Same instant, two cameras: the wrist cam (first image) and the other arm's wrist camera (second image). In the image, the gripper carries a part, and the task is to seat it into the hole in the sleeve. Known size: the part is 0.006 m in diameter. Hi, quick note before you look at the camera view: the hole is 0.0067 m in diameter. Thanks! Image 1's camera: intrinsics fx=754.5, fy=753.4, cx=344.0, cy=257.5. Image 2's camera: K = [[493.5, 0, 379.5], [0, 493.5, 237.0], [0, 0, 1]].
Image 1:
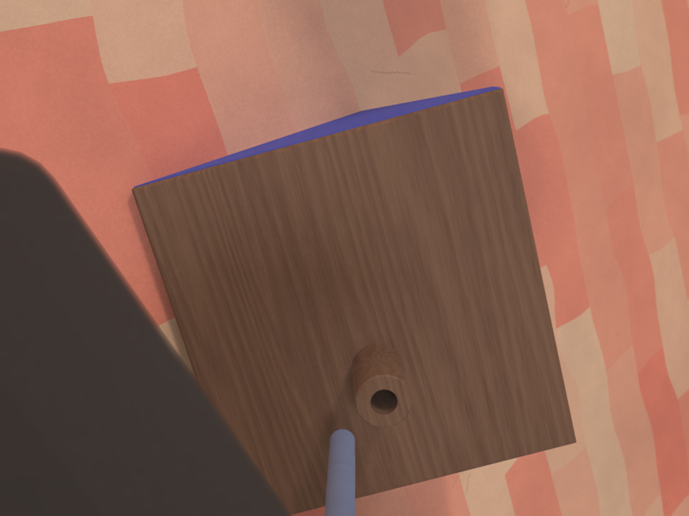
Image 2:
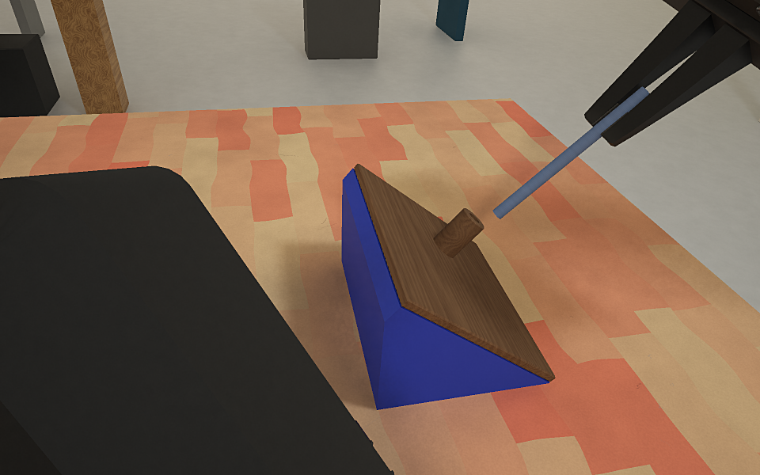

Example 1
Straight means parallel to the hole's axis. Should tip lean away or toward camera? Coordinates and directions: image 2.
toward

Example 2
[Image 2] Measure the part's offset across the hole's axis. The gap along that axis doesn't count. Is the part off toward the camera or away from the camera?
away from the camera

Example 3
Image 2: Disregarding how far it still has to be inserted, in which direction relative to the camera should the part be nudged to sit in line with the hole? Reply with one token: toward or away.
toward

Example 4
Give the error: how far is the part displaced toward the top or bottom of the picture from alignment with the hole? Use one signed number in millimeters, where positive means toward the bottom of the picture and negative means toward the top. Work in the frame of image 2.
+6.4 mm

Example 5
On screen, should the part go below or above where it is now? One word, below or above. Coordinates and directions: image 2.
above

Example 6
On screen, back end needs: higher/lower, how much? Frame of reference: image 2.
Higher, 3.9°

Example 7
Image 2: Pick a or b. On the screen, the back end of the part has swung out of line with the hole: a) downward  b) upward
a
